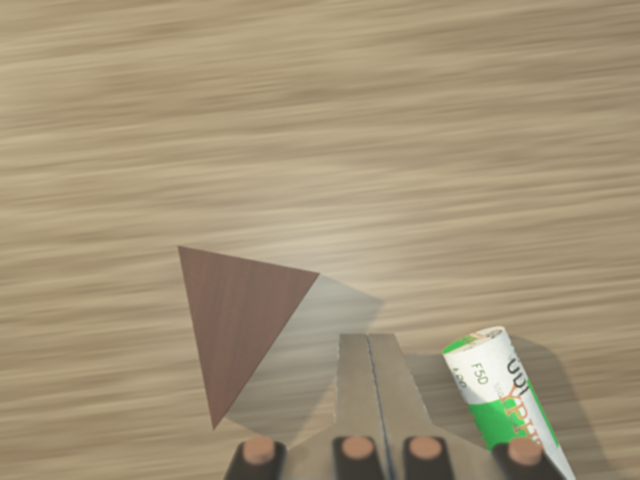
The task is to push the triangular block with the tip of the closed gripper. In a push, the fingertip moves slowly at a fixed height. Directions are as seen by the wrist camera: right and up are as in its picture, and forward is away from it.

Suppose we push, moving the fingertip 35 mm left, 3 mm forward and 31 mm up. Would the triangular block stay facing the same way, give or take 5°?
No

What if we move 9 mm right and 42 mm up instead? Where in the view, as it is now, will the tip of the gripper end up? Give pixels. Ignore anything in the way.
(401, 204)

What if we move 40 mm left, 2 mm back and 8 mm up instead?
(201, 346)
